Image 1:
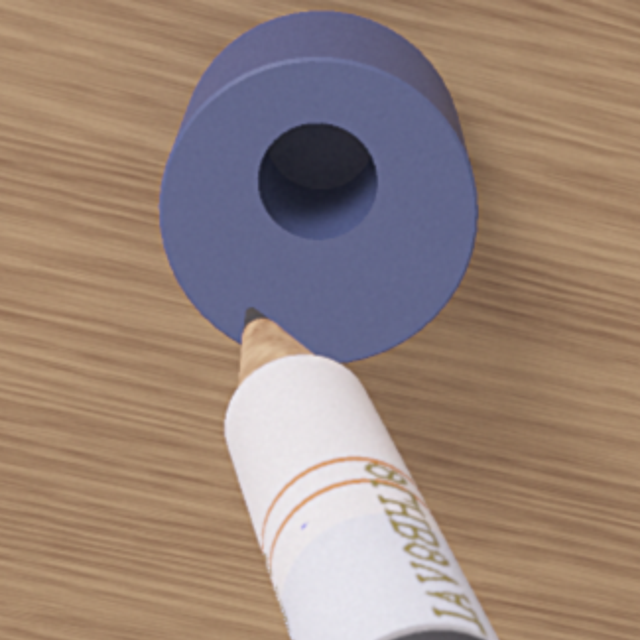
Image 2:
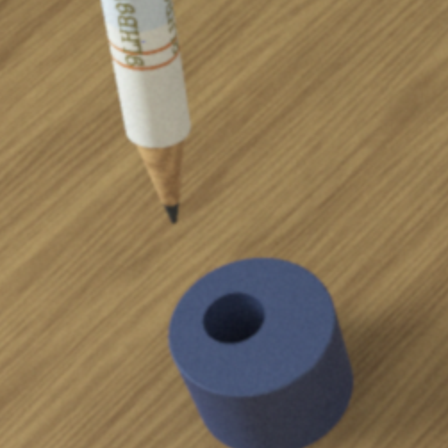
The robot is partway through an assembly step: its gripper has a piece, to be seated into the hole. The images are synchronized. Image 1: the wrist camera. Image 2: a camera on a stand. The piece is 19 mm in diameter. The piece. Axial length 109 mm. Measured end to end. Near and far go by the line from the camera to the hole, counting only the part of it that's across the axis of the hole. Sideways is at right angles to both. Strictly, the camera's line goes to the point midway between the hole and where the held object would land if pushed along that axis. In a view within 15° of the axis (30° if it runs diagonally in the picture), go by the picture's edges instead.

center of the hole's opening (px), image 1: (317, 182)
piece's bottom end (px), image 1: (251, 313)
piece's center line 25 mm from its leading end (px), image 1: (281, 382)
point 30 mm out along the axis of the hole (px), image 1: (314, 233)
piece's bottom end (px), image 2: (174, 222)
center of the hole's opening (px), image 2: (233, 318)
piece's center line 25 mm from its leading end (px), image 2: (164, 161)
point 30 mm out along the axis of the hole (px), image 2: (215, 269)
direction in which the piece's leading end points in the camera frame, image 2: [-0.06, 0.67, 0.74]
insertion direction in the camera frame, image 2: [0.04, 0.52, 0.86]
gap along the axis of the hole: 6.73 cm
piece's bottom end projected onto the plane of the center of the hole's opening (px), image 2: (221, 336)
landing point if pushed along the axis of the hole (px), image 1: (271, 181)
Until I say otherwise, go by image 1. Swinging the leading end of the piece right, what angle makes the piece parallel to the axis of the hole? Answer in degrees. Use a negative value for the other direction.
12.4
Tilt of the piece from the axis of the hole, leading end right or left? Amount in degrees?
12.4° left
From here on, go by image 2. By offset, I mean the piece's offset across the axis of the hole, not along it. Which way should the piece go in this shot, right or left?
It should go right.
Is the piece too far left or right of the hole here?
left
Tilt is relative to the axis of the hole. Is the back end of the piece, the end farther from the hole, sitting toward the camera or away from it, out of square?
Away from it
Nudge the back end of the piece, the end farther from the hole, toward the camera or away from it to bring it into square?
Toward the camera
